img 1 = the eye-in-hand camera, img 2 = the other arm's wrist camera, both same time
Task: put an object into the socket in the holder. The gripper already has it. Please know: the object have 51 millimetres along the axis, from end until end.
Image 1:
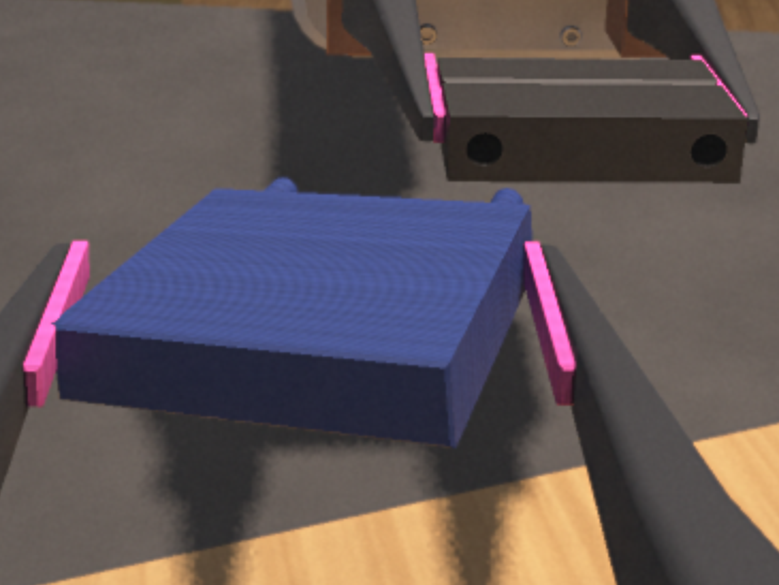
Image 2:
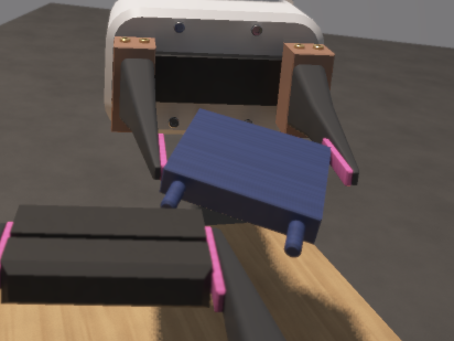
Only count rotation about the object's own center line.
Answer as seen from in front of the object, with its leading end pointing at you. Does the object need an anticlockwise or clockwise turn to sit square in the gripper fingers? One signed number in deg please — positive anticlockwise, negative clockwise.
6
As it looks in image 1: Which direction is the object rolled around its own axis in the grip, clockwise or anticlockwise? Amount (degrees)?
anticlockwise, 6°
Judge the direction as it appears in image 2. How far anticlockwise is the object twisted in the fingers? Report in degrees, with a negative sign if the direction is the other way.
-6
